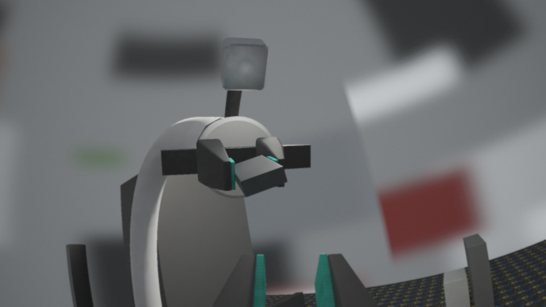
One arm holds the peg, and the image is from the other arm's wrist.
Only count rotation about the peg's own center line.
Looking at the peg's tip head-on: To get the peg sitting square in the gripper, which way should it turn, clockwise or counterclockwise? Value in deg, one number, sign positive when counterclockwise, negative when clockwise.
-16
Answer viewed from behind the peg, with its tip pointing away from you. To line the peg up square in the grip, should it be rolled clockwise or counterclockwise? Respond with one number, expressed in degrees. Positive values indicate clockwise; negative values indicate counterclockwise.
-16
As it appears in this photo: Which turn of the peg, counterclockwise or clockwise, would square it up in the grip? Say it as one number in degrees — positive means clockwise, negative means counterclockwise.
16
